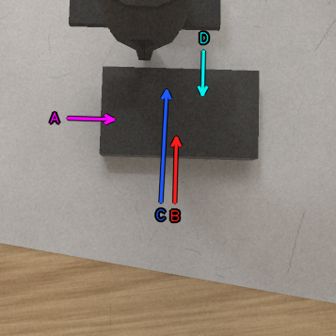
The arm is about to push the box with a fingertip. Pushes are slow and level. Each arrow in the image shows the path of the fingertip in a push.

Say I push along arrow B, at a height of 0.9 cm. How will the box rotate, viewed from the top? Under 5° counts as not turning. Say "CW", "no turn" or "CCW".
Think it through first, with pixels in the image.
The push goes from (174, 202) to (176, 137).
In the image, it goes mostly up.
The center of mass is at (178, 114).
The push's line passes through the center of mass.
Pushing up, through the center of mass, slides it with almost no turn.
Answer: no turn
